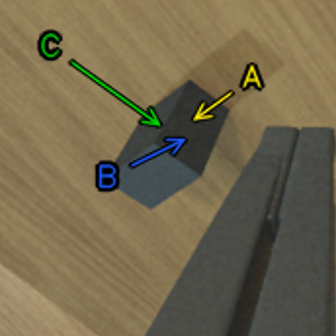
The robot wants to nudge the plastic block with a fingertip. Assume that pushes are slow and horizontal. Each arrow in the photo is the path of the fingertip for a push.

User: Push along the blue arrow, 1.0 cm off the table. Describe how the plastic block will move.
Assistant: It slides, and turns counterclockwise by about 50° (seen from above).
